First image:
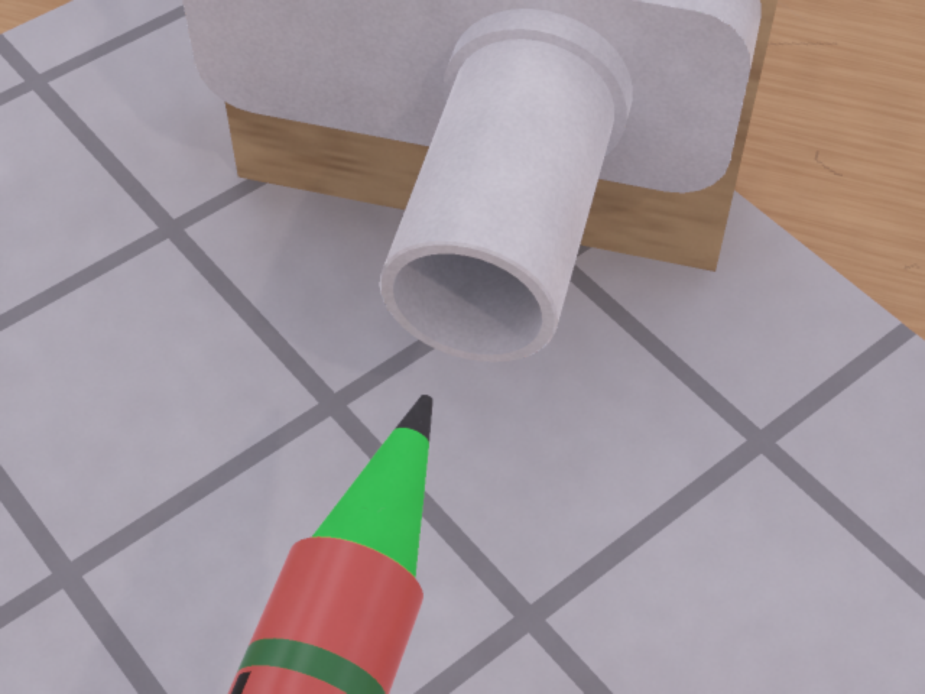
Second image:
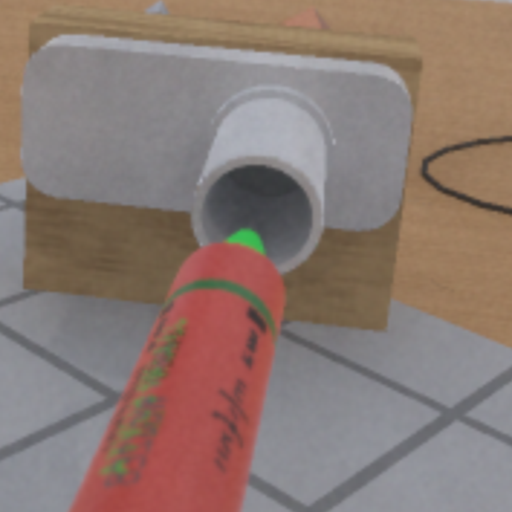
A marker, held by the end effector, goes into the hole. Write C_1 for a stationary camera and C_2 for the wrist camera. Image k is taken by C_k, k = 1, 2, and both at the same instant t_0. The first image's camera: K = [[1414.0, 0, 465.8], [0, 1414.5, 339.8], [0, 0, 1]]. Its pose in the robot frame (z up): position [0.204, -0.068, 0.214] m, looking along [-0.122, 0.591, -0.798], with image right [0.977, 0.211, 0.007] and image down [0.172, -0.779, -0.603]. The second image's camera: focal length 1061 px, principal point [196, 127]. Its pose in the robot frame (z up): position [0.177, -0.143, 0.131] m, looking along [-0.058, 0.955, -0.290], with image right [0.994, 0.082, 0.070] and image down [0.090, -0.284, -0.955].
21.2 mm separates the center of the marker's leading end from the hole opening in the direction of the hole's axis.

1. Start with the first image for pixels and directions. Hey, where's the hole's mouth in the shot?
[467, 306]
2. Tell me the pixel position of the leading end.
[426, 398]
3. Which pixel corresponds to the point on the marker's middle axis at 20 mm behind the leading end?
[377, 523]
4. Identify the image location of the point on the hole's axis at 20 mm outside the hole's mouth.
[430, 416]
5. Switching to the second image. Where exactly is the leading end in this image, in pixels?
[251, 229]
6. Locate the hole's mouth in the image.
[256, 217]
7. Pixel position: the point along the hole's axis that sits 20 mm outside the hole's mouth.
[249, 256]
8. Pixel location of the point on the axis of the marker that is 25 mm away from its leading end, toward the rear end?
[232, 286]
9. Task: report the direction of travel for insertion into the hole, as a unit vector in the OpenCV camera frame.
[0.12, -0.28, 0.95]
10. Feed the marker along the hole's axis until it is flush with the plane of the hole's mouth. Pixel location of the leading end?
[258, 189]
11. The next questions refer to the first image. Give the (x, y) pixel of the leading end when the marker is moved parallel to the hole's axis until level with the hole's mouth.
[466, 279]
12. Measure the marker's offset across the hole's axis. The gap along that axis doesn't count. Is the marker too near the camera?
Yes
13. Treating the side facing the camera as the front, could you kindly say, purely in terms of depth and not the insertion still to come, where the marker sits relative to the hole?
In front of it
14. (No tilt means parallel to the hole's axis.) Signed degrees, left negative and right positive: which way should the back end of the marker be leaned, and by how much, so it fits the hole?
+2.6°
